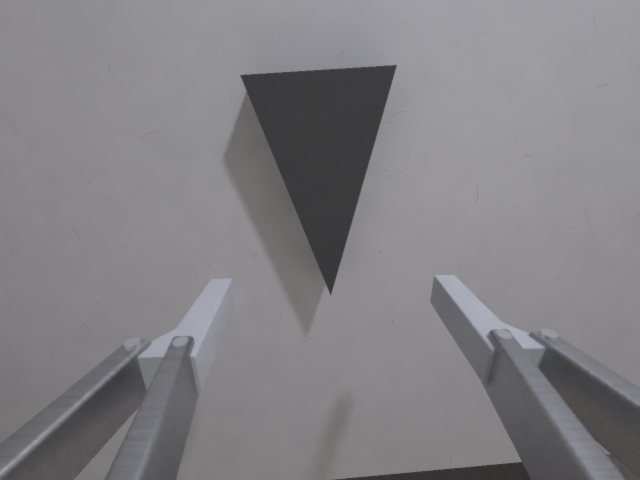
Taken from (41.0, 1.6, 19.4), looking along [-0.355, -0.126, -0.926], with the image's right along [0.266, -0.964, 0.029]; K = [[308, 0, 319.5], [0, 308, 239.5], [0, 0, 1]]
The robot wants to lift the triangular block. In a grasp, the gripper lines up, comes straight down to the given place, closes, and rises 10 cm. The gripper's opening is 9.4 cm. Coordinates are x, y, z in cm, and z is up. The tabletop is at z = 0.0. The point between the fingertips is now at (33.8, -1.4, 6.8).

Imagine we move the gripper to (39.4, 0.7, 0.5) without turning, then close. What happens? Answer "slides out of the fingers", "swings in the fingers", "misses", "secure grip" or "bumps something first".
secure grip

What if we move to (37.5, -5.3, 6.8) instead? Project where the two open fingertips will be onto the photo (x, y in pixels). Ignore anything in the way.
(334, 242) and (542, 239)

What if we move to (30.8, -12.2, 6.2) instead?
(417, 371) and (579, 367)

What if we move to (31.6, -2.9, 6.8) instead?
(254, 337) and (440, 333)

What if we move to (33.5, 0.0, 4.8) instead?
(214, 271) and (391, 268)
